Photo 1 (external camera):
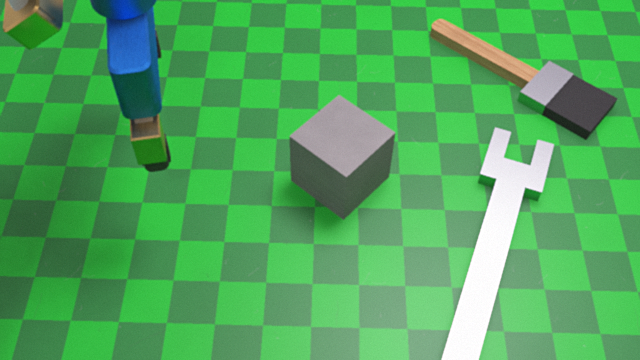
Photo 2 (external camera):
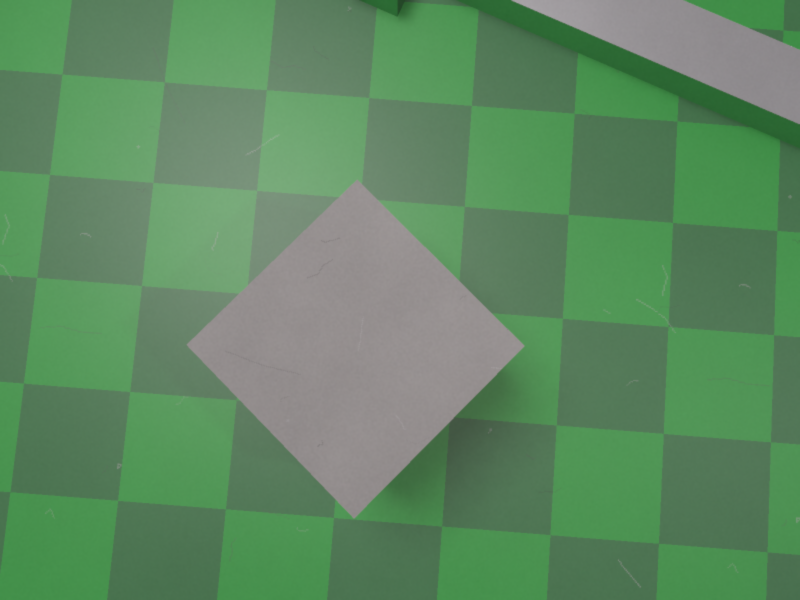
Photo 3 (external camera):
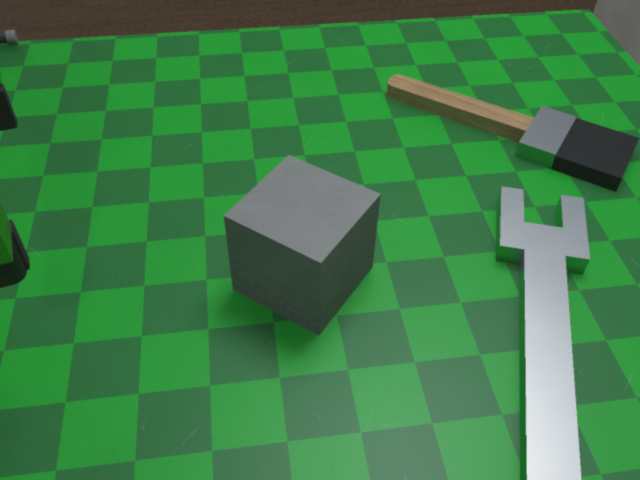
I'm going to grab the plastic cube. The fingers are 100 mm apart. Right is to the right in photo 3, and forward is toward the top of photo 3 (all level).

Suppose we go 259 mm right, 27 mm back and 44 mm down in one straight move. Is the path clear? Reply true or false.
false
